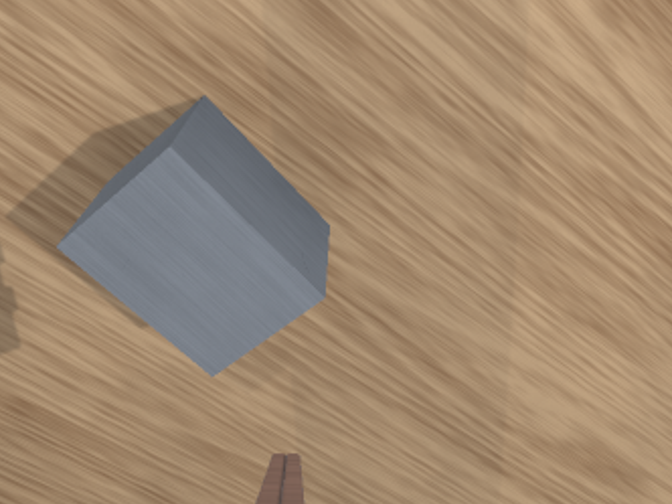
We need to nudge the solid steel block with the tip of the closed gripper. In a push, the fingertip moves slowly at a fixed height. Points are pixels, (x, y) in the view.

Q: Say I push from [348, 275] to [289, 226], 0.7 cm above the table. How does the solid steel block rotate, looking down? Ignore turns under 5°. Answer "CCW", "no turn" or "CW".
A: CCW
